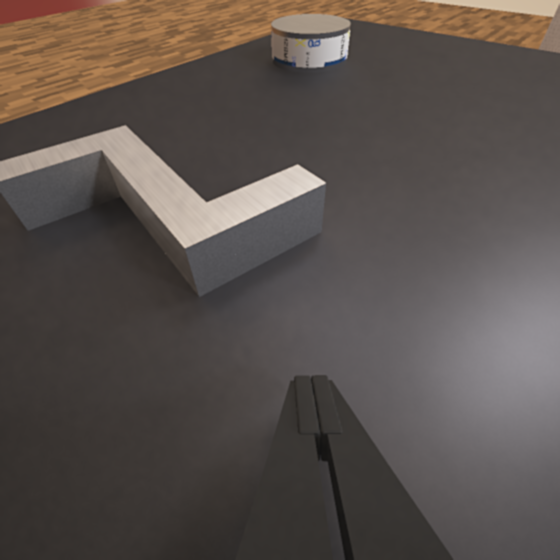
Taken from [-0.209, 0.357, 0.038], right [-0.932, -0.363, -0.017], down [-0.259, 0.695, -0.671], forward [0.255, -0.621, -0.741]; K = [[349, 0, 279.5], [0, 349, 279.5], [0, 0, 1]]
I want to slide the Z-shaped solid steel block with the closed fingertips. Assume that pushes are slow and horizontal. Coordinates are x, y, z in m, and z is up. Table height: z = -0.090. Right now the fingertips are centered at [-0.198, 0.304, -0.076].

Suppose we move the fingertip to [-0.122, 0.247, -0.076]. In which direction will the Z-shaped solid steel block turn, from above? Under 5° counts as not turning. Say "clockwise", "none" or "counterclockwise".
none
